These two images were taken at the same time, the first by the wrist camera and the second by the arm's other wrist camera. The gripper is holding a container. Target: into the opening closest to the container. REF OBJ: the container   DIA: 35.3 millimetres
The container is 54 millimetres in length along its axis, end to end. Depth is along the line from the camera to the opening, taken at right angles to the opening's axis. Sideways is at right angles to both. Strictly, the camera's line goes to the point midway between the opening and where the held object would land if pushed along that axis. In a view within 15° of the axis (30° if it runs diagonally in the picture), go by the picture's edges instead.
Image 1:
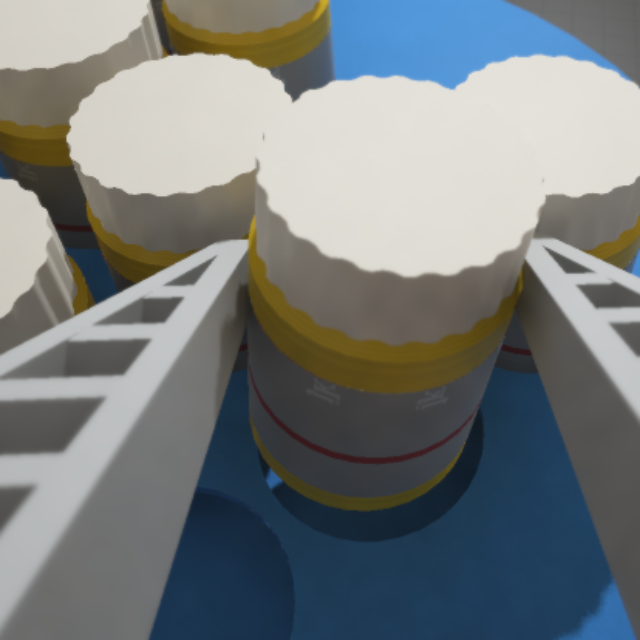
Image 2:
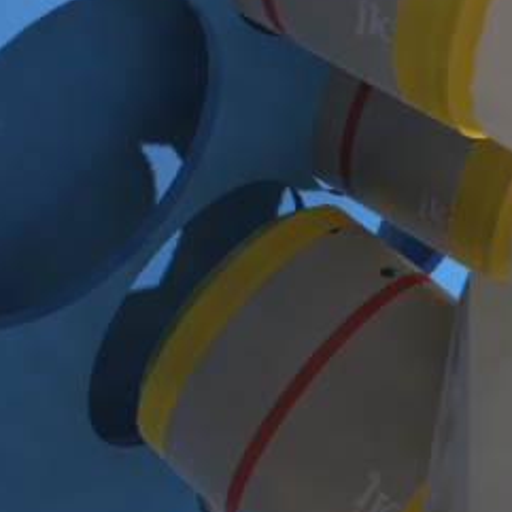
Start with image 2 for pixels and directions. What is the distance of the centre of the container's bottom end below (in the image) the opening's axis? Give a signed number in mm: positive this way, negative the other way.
-2.0
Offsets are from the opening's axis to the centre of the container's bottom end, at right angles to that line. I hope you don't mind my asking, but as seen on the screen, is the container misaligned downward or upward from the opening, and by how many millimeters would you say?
Upward, 2.0 mm
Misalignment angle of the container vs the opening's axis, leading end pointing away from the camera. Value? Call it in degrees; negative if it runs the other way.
-5
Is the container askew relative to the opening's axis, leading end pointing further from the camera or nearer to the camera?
nearer
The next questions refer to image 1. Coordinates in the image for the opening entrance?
(371, 426)
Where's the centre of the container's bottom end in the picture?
(360, 408)
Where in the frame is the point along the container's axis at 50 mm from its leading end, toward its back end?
(398, 189)
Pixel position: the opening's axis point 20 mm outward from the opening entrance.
(367, 358)
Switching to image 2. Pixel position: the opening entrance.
(208, 311)
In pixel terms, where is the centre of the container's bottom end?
(240, 313)
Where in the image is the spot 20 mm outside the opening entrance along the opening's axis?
(329, 397)
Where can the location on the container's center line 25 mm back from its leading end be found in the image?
(390, 442)
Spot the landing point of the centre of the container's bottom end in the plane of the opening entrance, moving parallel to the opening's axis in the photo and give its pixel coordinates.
(217, 297)
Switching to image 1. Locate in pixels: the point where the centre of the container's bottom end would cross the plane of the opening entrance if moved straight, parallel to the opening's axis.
(361, 420)
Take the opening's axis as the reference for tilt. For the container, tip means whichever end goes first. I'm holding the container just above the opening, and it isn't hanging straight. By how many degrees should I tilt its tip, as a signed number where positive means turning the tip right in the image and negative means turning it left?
7°
